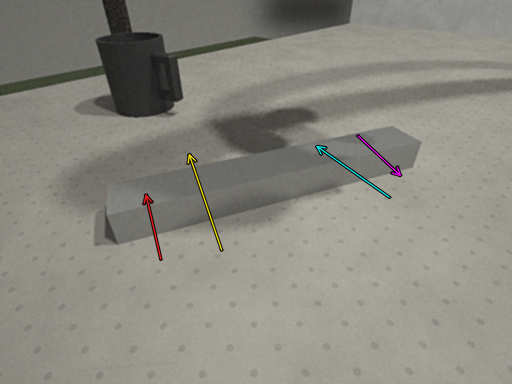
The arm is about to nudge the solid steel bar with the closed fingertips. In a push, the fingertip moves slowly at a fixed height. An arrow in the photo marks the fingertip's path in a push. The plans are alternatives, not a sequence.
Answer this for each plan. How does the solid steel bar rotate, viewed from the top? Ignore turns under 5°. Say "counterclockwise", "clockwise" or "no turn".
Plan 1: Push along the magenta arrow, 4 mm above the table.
clockwise
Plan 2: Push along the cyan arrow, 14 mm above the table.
counterclockwise
